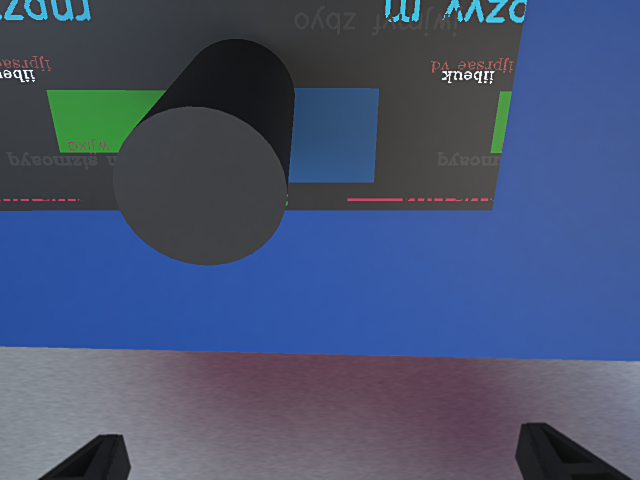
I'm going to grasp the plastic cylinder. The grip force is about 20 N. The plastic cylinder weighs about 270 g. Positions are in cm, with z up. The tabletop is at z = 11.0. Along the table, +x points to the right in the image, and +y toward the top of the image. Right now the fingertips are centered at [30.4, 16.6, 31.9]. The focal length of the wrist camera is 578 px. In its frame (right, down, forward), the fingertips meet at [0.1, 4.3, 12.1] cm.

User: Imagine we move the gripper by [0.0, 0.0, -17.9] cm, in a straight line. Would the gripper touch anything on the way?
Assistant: Yes

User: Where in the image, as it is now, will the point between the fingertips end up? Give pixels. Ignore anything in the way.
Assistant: [315, 151]

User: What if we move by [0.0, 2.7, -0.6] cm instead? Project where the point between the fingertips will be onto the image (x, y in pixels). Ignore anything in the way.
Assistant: [322, 324]
